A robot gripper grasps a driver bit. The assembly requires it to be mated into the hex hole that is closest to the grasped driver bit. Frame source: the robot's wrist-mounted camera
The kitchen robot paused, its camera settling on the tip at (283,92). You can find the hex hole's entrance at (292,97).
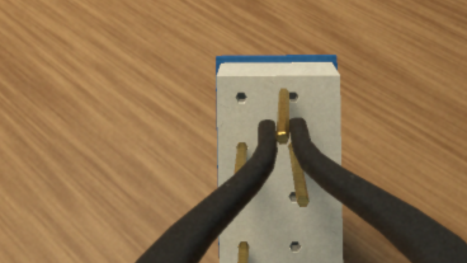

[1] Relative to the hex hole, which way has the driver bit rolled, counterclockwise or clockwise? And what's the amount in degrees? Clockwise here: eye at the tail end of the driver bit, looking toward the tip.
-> Unclear from this view: probably between 2.0° counterclockwise and 31.0° counterclockwise. I'd look again from closer, or from another side.
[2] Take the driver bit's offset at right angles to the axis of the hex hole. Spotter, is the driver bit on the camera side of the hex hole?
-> Yes
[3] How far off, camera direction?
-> 3 mm too close to the camera.
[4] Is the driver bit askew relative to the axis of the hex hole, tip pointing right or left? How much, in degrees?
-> right, 3.2°
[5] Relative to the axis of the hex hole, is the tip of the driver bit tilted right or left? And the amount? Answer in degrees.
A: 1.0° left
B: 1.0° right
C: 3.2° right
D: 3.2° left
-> C
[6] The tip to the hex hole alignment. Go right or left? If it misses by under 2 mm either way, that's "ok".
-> right
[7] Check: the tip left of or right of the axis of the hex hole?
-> left
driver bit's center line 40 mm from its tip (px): (282,130)
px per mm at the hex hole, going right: 2.6
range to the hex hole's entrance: 19.9 cm
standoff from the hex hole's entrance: 0.003 m
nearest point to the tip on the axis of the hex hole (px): (293,99)
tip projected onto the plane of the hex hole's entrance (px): (283,90)
